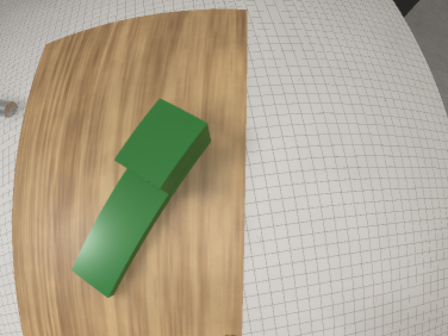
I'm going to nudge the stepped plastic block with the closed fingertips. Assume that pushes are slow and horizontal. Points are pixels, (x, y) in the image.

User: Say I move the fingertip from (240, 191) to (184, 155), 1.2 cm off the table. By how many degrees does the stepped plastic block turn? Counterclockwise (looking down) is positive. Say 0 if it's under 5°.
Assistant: 7
